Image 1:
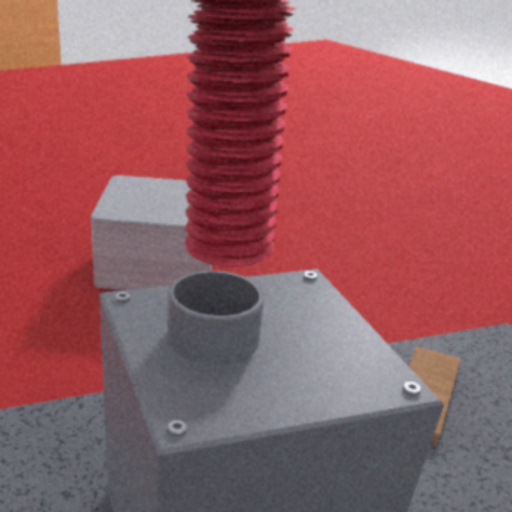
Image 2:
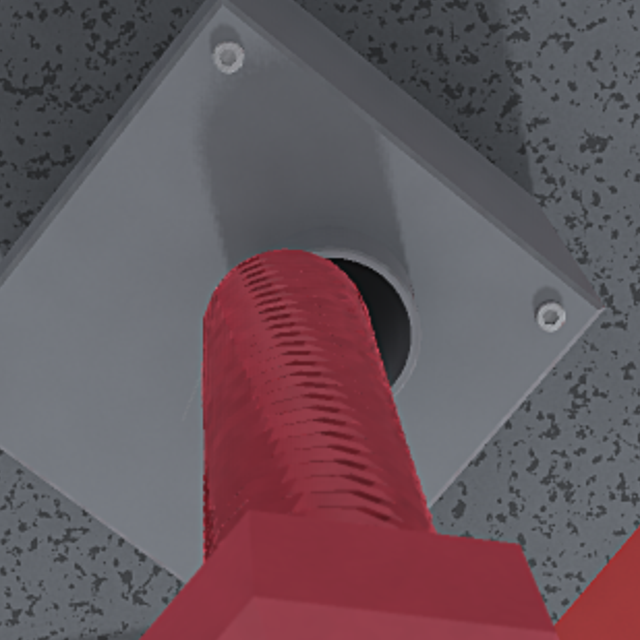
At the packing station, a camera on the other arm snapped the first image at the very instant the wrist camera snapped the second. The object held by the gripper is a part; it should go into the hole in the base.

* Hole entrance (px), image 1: [216, 292]
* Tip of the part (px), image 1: [228, 249]
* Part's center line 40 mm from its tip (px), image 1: [239, 51]
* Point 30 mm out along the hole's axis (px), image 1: [225, 173]
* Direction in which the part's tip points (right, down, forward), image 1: [-0.02, 0.84, 0.54]
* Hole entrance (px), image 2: [330, 336]
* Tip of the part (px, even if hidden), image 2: [285, 326]
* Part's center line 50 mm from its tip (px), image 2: [307, 472]
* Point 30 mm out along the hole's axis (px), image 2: [334, 405]
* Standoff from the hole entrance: 15.6 mm
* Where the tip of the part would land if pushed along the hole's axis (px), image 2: [286, 295]
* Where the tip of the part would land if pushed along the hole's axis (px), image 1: [223, 309]

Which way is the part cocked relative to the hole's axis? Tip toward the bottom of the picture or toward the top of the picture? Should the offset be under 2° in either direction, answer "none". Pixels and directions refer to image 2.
none

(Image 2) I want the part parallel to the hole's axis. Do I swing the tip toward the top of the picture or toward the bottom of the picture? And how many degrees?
Down, 1°

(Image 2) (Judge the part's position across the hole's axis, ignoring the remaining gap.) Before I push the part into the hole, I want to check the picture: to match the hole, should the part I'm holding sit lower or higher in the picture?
lower

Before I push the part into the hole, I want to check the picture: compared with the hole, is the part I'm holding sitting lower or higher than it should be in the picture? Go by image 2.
higher

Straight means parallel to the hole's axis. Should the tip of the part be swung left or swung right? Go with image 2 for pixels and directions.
It should be swung right.

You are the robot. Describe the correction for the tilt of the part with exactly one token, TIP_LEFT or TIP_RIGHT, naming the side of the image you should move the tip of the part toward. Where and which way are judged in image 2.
TIP_RIGHT

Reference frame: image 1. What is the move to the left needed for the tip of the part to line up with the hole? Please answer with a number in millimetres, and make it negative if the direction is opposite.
2.1

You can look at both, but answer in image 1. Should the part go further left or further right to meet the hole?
left
